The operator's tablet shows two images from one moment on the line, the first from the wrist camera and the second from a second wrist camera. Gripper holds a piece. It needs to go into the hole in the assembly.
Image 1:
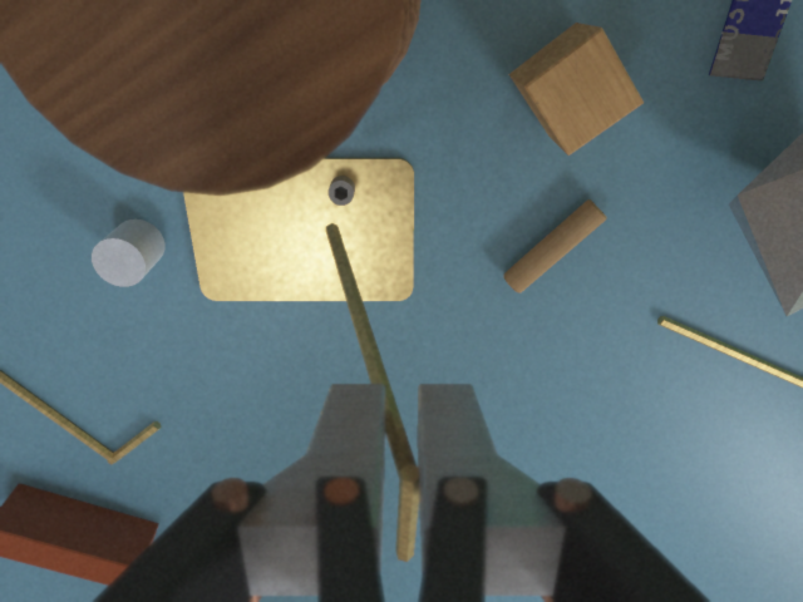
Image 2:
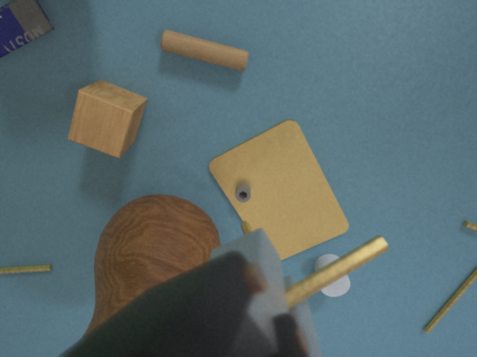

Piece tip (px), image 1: [331, 228]
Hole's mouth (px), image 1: [341, 193]
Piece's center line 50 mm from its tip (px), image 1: [374, 366]
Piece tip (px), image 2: [244, 224]
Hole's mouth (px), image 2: [243, 195]
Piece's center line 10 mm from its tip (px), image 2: [247, 230]
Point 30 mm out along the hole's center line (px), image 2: [243, 228]
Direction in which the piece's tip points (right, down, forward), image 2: [-0.07, -0.09, 0.99]
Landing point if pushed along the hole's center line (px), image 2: [244, 194]
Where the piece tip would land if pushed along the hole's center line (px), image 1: [341, 195]

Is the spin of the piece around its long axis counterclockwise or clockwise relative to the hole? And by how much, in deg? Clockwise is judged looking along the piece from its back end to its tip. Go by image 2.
0°

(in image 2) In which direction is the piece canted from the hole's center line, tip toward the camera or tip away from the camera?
Away

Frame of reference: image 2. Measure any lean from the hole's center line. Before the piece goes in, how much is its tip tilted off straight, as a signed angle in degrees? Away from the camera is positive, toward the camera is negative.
+20°

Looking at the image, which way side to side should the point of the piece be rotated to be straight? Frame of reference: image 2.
Right

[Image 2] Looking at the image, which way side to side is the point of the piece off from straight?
Left

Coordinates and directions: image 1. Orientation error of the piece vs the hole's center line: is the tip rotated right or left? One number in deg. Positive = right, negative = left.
-19

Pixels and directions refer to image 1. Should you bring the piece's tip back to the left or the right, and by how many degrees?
The right, 19°

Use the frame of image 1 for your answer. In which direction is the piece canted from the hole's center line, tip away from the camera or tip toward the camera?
Toward

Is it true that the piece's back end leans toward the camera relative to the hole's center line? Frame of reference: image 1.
No
